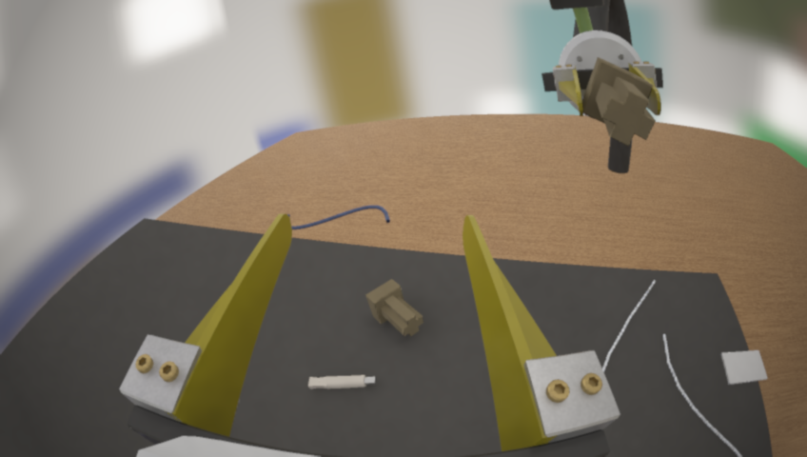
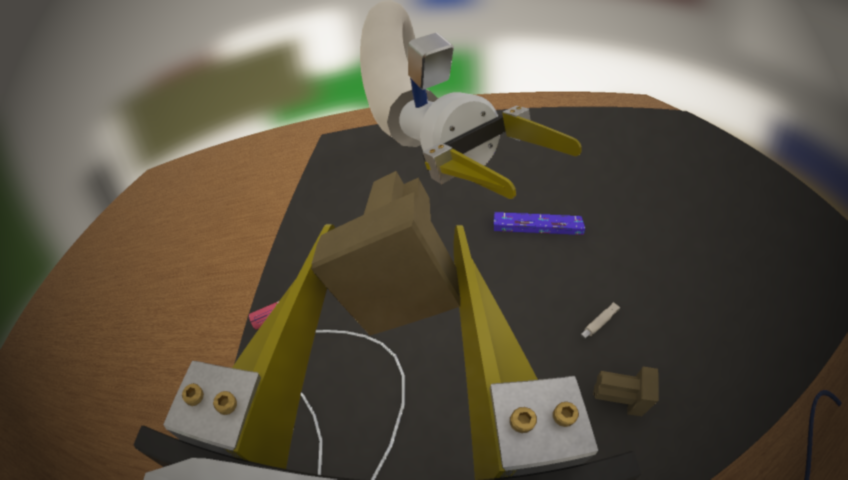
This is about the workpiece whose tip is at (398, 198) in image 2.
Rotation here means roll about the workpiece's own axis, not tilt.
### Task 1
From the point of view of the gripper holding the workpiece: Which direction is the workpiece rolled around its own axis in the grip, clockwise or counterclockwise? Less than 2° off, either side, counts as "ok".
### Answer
Counterclockwise
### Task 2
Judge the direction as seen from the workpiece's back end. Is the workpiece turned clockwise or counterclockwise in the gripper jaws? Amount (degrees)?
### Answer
Counterclockwise, 27.0°
